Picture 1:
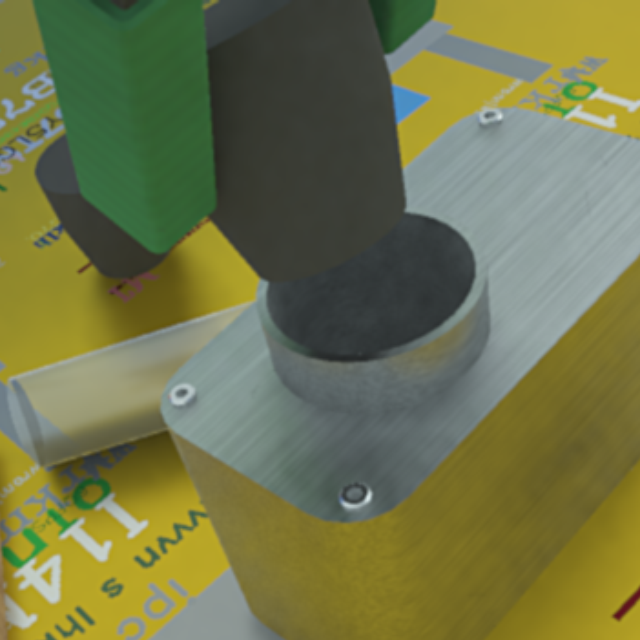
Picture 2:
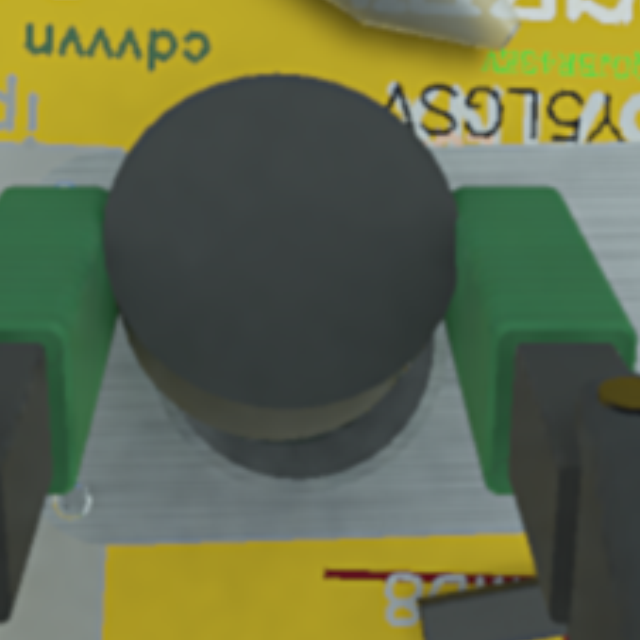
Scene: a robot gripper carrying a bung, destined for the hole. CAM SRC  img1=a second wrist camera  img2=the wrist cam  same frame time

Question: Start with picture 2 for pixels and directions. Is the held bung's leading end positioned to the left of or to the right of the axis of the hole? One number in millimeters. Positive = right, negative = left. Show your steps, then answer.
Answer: Leading end at [264, 334], hole at [298, 343]
Gap along the axis ≈ 9.9 mm
Pushed straight in, it lands at [261, 329]
Its miss has a component of 37.7 px left
Scale that way ≈ 9.05 px/mm
Offset = 37.7 / 9.05 = 4.2 mm
=> -4.2
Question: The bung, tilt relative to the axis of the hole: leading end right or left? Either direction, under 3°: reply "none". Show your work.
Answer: Leading end at [264, 334]
20 mm back along its center line: [276, 271]
If it were straight, that would be at [271, 347]
The difference has a component of 5.3 px right
At about 10.94 px/mm, that's 5.3 / 10.94 = 0.5 mm
Its tail end leans asin(0.5 / 20) = 1° that way, so its leading end points left
=> none
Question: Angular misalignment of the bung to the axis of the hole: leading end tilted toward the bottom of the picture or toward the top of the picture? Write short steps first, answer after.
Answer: Leading end at [264, 334]
20 mm back along its center line: [276, 271]
If it were straight, that would be at [271, 347]
The difference has a component of 75.4 px toward the top of the picture
At about 10.95 px/mm, that's 75.4 / 10.95 = 6.9 mm
Its tail end leans asin(6.9 / 20) = 20° that way, so its leading end points toward the bottom of the picture
=> Down
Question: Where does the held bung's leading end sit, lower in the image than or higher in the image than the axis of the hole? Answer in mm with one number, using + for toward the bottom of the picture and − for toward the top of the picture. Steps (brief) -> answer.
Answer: Leading end at [264, 334], hole at [298, 343]
Gap along the axis ≈ 9.9 mm
Pushed straight in, it lands at [261, 329]
Its miss has a component of 13.3 px toward the top of the picture
Scale that way ≈ 9.06 px/mm
Offset = 13.3 / 9.06 = 1.5 mm
=> -1.5
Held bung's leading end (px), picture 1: [329, 235]
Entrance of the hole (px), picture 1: [368, 279]
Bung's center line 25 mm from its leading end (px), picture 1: [247, 51]
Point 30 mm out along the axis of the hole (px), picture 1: [332, 80]
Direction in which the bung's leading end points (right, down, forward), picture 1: [0.43, 0.72, 0.55]
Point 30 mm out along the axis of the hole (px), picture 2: [317, 363]
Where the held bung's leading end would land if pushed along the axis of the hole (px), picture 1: [341, 292]
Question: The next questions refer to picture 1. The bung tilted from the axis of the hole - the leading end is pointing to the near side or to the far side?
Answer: Near side
